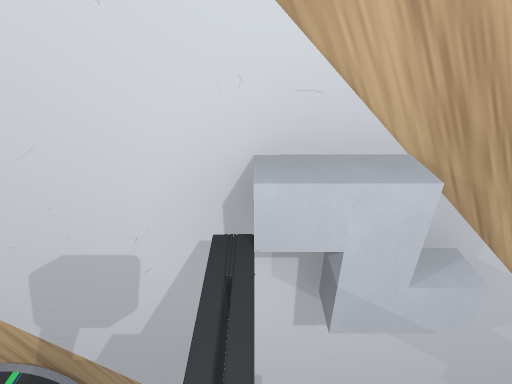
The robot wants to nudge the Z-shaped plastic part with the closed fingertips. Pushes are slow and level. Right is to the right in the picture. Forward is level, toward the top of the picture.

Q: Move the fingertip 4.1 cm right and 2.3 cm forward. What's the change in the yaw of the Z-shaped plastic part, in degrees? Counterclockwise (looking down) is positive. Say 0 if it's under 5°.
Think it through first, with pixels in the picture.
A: The push goes from (234, 255) to (339, 208).
In the picture, it goes mostly right.
The center of mass is at (367, 249). Projected to the push's height, it's at (370, 255).
The push's line passes above the center of mass.
Pushing right, above the center of mass, turns it clockwise.
Answer: -33

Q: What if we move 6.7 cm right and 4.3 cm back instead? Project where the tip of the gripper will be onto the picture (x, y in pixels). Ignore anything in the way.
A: (373, 322)

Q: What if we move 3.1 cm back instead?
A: (236, 305)
